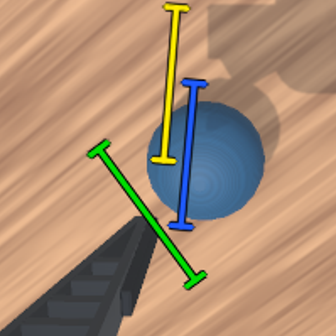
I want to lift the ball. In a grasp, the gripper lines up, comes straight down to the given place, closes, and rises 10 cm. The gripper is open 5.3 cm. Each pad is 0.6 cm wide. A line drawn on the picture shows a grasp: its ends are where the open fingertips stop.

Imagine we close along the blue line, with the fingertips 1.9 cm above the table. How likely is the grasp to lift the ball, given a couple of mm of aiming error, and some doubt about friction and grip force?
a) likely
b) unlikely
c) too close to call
a
